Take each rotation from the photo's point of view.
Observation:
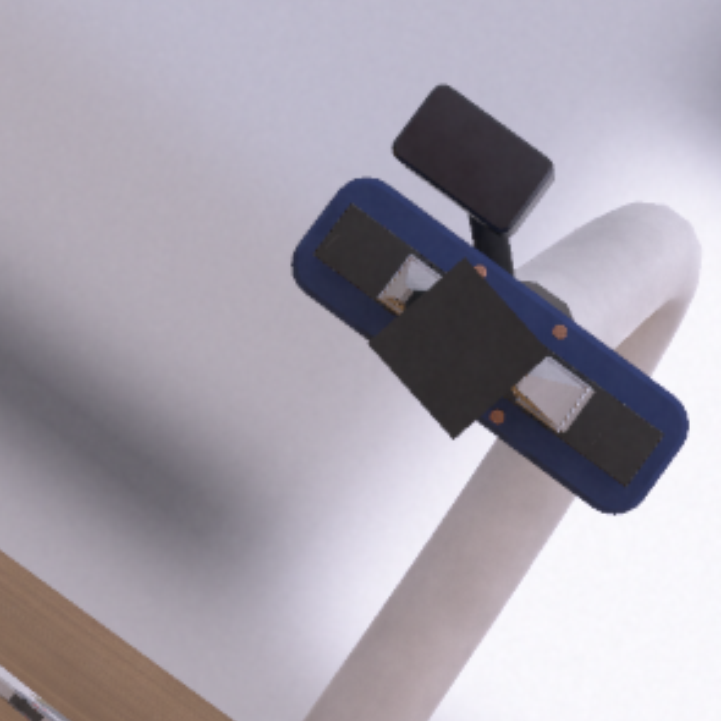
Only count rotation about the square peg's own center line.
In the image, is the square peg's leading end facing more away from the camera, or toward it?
toward
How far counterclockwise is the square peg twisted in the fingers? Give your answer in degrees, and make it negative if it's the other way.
-12
